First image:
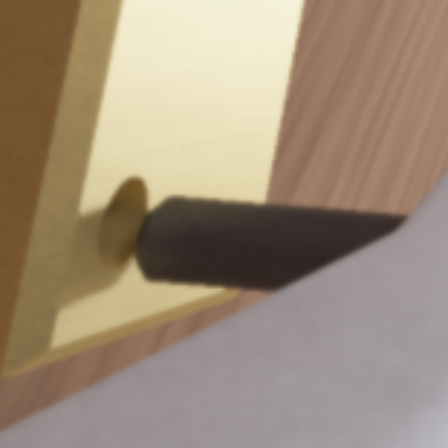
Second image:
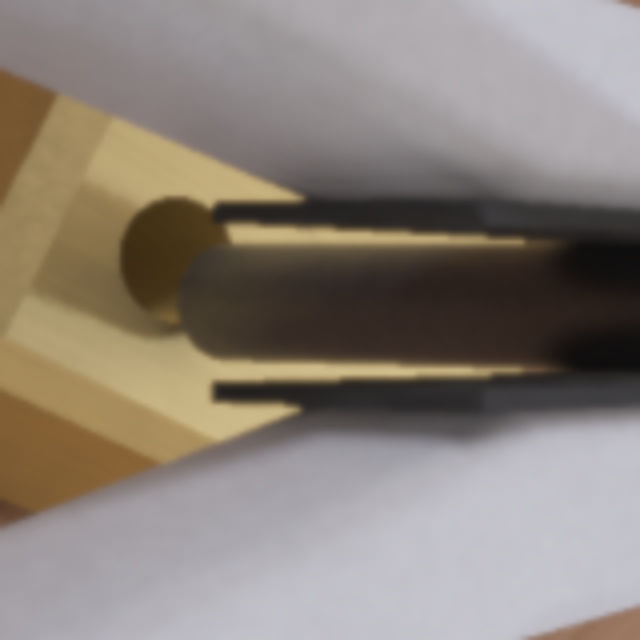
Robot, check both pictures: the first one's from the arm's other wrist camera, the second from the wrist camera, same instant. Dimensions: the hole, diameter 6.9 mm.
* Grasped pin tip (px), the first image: [152, 237]
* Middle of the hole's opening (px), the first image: [124, 222]
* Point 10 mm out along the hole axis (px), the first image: [259, 233]
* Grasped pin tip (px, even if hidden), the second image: [221, 302]
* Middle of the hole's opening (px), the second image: [178, 258]
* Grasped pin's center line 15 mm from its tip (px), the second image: [428, 305]
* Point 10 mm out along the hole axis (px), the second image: [314, 259]
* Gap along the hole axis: 1 mm
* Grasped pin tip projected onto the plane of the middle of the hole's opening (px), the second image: [207, 302]
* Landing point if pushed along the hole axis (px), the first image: [138, 236]
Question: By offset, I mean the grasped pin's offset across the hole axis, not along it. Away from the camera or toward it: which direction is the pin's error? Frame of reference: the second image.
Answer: Away from the camera.
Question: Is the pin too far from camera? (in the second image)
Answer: Yes
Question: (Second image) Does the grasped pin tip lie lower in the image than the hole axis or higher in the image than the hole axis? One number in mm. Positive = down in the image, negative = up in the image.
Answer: 2
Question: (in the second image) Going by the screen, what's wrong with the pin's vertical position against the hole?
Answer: It's low
